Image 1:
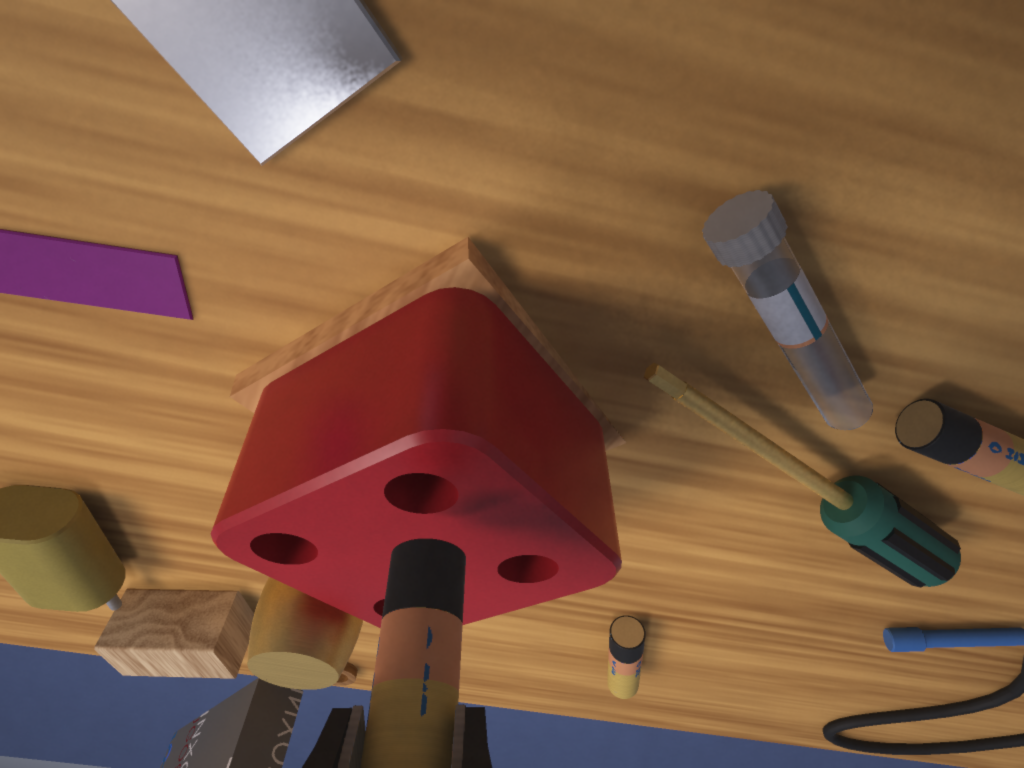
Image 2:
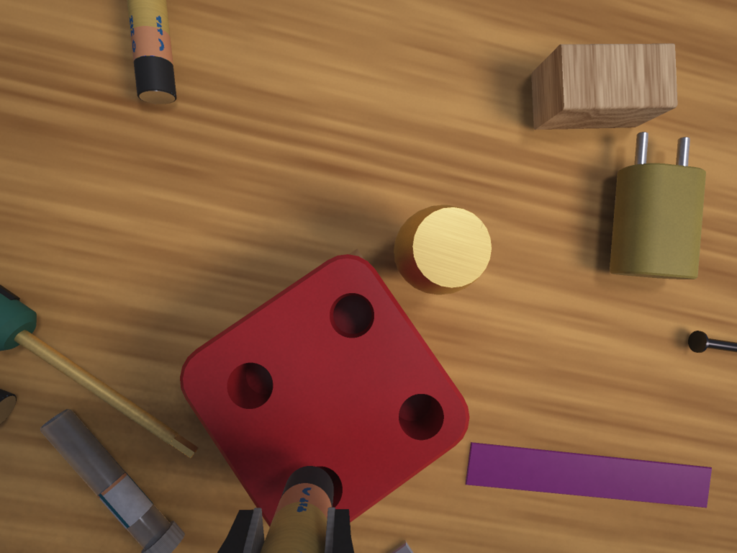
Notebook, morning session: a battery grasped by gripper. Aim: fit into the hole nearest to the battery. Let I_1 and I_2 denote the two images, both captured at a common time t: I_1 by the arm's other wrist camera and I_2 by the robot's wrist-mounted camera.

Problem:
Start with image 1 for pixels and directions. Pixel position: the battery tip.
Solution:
[428, 555]

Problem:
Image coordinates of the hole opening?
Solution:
[421, 494]

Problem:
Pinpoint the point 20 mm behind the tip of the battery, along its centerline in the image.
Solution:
[418, 664]

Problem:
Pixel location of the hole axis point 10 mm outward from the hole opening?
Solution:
[416, 539]

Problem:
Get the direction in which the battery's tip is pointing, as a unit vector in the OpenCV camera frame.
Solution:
[0.00, -0.73, 0.68]

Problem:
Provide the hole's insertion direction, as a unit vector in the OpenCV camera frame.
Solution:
[-0.01, -0.73, 0.68]

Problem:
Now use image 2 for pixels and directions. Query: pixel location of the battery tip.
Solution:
[309, 490]

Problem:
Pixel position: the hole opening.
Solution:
[319, 490]

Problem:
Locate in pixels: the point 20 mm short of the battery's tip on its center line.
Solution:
[301, 523]

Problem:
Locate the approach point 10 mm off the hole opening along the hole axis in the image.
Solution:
[316, 504]

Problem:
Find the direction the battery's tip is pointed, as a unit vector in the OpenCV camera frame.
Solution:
[-0.04, 0.07, 1.00]

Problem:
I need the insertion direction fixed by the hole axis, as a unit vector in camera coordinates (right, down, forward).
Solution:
[-0.03, 0.08, 1.00]

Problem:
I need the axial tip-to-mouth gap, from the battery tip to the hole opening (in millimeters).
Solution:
11.0 mm

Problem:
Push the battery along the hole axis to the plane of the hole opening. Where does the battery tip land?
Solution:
[313, 476]

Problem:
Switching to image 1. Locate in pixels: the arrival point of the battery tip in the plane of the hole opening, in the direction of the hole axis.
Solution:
[433, 505]

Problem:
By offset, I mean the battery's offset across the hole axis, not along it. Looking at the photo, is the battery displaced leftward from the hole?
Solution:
No

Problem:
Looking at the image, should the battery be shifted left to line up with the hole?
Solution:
Yes

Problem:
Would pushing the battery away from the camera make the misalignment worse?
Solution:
Yes
